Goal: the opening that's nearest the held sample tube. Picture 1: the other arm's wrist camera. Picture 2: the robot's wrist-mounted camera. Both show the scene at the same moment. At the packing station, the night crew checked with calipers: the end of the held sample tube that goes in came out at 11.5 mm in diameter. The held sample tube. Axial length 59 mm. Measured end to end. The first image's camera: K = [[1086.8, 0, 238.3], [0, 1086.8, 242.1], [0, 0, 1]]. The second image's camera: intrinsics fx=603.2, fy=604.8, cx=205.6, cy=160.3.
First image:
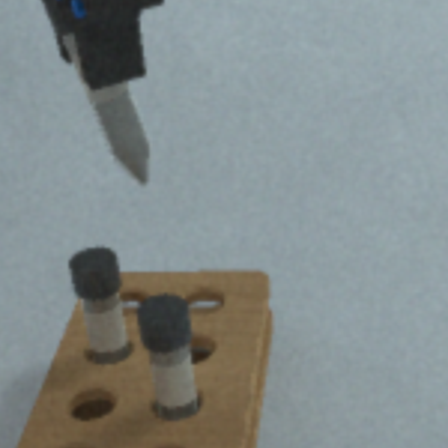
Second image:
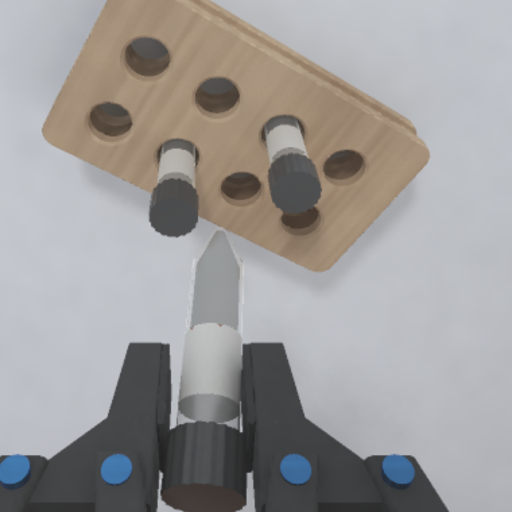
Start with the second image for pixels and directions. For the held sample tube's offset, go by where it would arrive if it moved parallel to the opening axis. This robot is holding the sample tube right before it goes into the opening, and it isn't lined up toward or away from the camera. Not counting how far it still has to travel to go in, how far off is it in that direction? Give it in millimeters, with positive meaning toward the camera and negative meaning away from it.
-6 mm
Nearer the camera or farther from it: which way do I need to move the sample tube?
Nearer the camera.
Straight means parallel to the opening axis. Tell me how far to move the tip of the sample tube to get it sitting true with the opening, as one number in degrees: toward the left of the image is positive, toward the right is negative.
4°
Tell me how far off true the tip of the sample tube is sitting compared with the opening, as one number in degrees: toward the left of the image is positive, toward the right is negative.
-4°
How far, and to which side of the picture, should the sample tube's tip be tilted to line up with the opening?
4° to the left
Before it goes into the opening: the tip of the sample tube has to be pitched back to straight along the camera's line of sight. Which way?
Away from the lens
